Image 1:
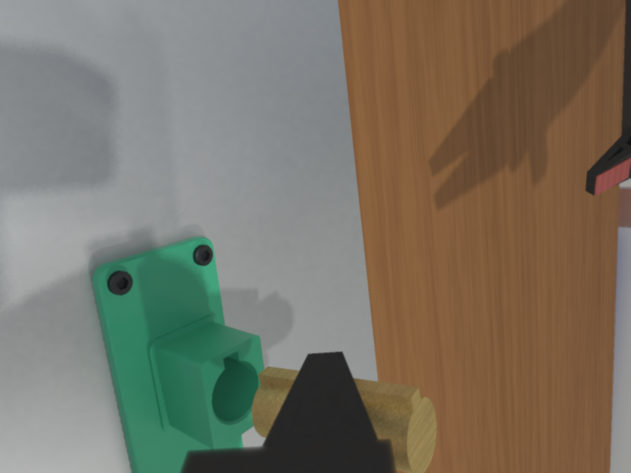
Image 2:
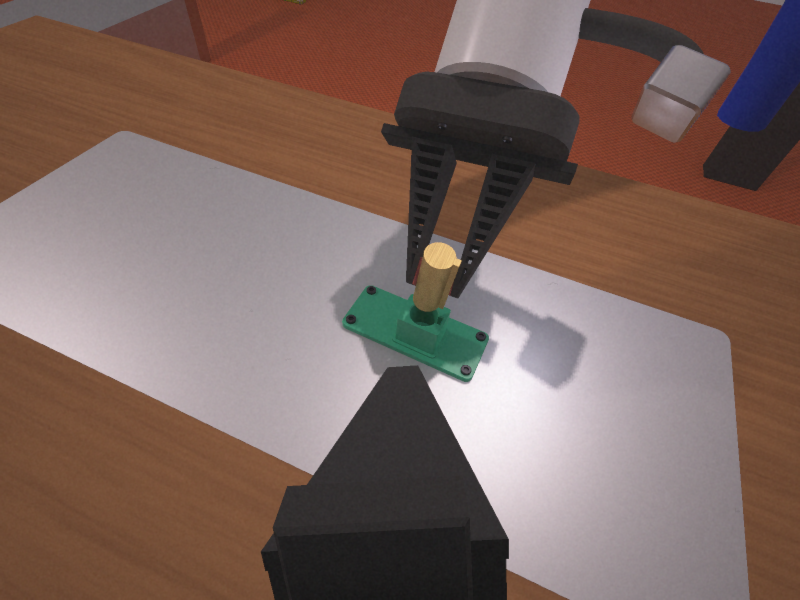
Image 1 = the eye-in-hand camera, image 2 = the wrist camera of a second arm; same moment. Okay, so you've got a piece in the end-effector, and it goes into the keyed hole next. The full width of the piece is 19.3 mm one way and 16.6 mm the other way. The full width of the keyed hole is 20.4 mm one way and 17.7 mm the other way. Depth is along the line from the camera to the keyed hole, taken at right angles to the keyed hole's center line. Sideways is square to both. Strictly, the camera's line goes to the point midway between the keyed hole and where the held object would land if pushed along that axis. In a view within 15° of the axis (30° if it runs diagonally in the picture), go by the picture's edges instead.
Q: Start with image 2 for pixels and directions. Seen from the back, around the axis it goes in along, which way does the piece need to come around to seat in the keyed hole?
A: Clockwise

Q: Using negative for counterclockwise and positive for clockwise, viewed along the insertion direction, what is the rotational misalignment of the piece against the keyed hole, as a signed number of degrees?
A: -3°

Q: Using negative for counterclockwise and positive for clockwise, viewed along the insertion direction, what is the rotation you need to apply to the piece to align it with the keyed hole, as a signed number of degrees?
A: +3°

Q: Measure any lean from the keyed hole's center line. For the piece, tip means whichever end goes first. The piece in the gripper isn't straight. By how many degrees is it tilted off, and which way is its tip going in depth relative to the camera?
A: 8°, tip away from the camera

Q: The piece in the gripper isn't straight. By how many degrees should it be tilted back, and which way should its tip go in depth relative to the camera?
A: 8°, tip toward the camera

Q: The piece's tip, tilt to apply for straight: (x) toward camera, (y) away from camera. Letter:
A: x

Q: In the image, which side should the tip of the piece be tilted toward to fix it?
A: Right
